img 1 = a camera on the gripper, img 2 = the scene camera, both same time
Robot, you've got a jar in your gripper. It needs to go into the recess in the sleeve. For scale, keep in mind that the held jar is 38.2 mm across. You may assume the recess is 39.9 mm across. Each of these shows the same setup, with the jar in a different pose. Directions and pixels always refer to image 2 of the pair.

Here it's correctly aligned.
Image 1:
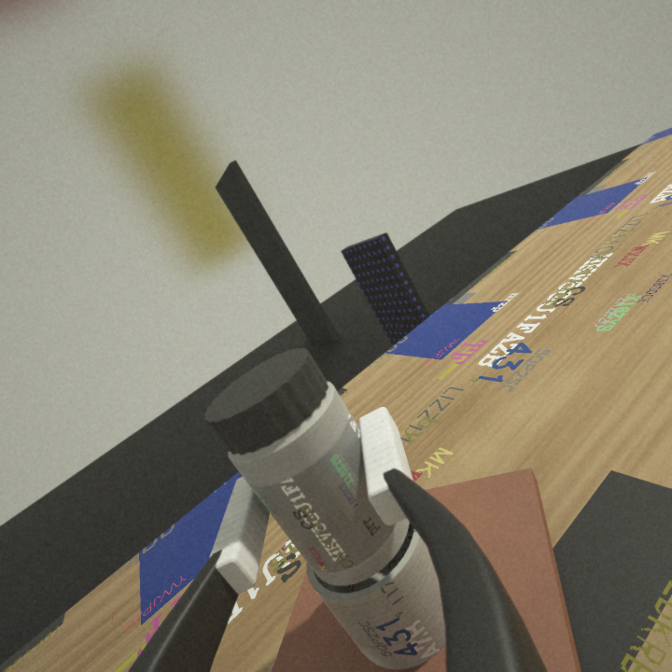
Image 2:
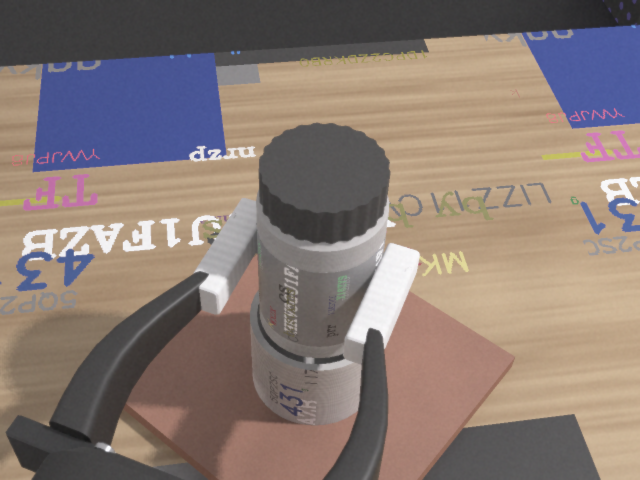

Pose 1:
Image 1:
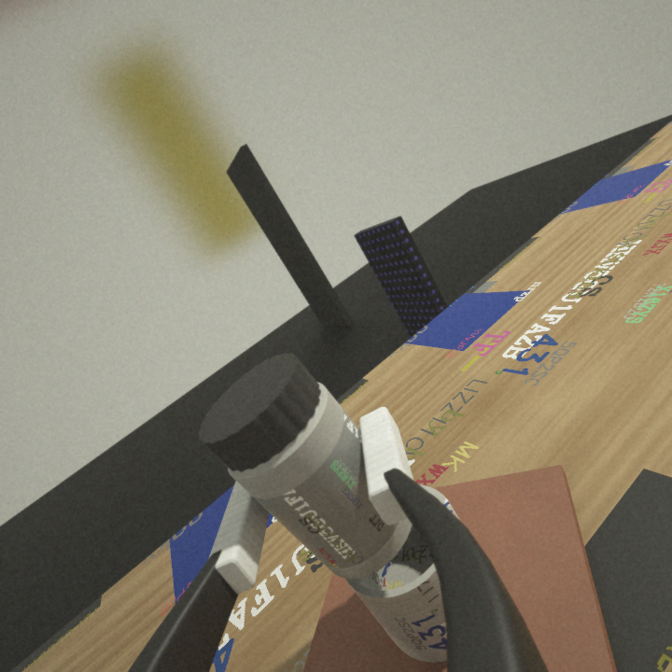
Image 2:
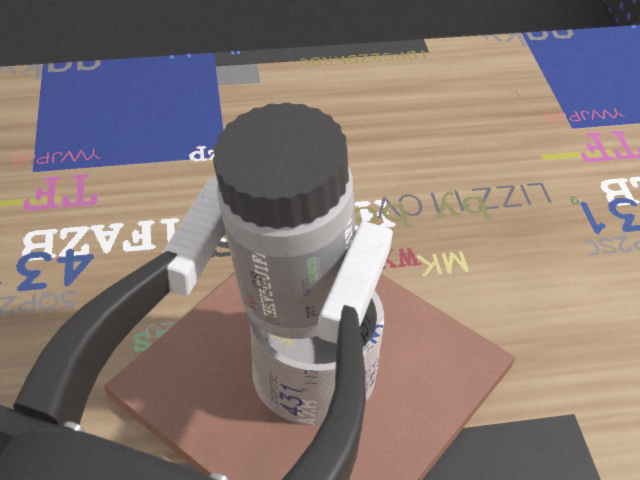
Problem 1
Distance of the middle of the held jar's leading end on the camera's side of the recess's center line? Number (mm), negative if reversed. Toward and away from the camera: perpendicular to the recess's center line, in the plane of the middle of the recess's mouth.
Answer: -3.0
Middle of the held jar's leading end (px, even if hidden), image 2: (300, 292)
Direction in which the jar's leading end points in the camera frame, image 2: [0.06, 0.63, 0.78]
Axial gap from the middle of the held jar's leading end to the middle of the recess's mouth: 7.0 mm

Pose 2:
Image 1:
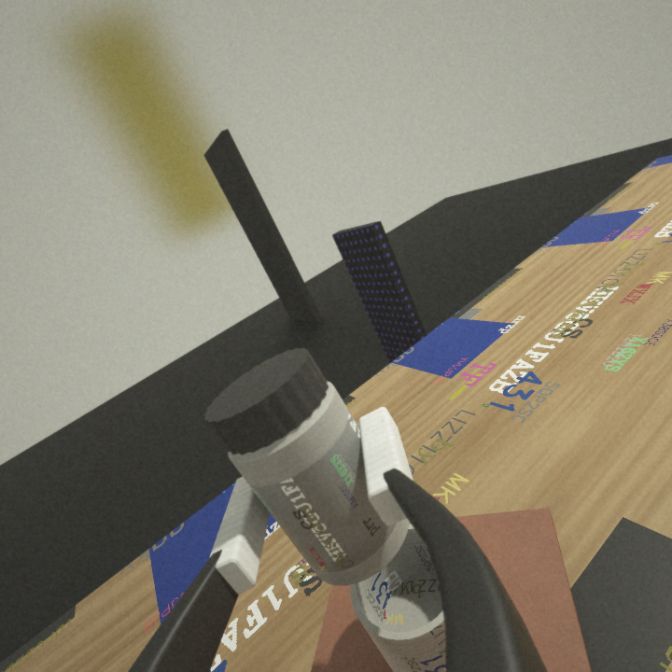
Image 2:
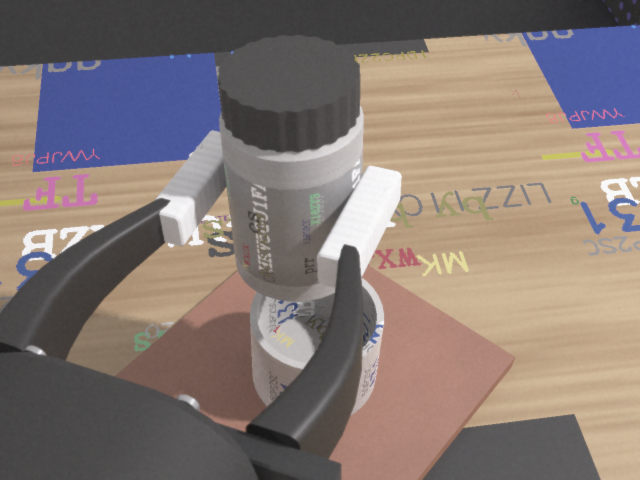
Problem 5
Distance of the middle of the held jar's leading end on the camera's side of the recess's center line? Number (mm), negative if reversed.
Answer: 1.4
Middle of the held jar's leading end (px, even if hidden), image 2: (298, 260)
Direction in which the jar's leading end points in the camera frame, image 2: [0.02, 0.73, 0.68]
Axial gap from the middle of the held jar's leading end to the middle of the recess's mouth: 28.5 mm

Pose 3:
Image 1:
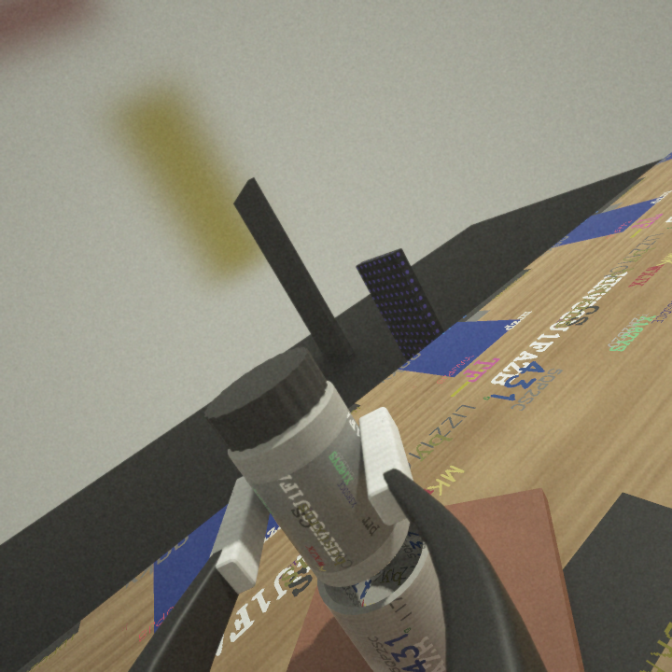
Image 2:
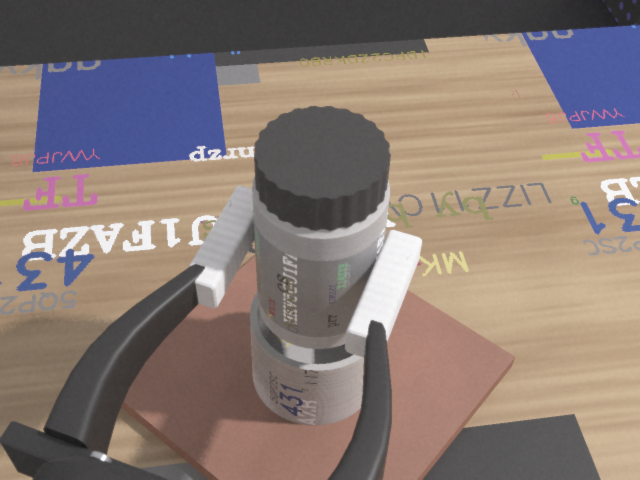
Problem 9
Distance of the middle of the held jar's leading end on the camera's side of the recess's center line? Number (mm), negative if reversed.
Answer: 2.3
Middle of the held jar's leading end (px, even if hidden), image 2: (317, 303)
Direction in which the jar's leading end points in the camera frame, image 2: [-0.02, 0.66, 0.75]
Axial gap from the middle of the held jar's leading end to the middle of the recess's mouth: 8.6 mm

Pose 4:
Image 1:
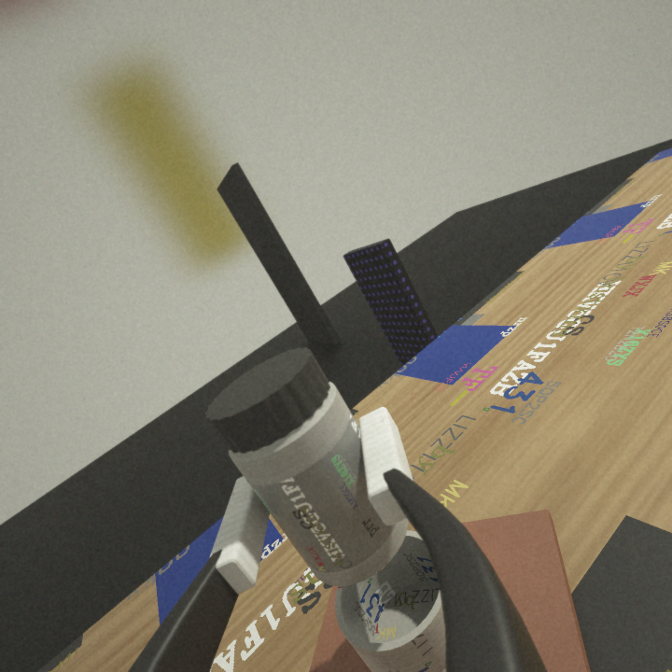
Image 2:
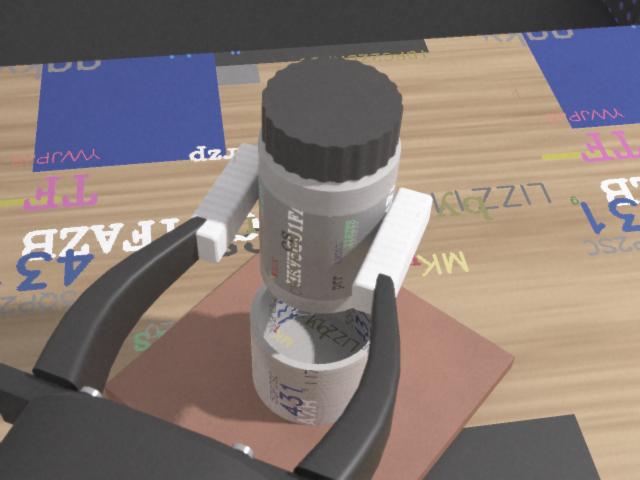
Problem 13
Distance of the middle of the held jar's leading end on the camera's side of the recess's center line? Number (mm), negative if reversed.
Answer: -0.3
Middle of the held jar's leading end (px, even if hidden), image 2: (320, 268)
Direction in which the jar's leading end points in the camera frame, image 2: [-0.04, 0.67, 0.74]
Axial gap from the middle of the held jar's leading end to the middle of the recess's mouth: 23.0 mm

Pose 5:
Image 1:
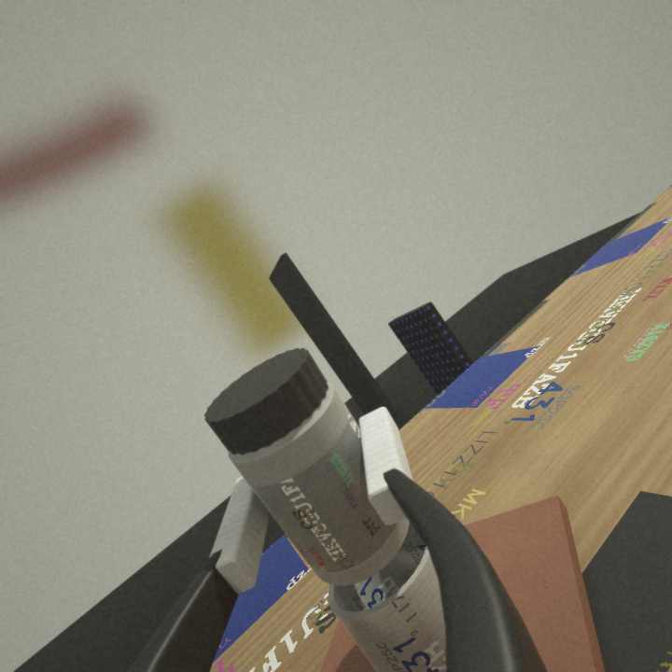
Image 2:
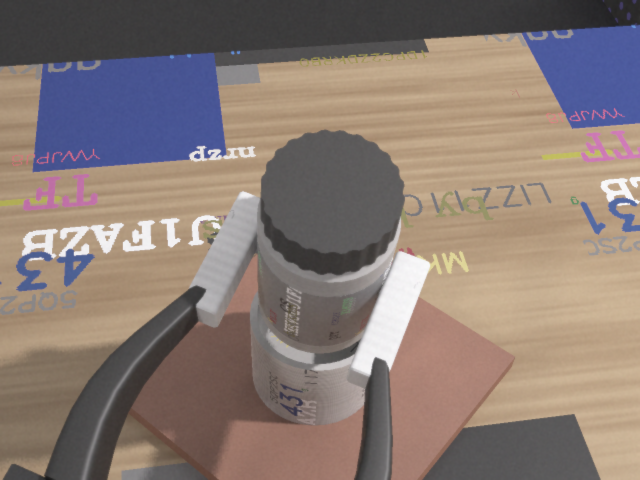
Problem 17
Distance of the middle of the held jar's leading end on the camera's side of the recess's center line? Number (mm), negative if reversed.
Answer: 3.8
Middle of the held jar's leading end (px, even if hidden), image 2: (318, 299)
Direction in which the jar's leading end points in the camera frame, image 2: [-0.06, 0.47, 0.88]
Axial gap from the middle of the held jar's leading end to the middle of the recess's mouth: 12.8 mm
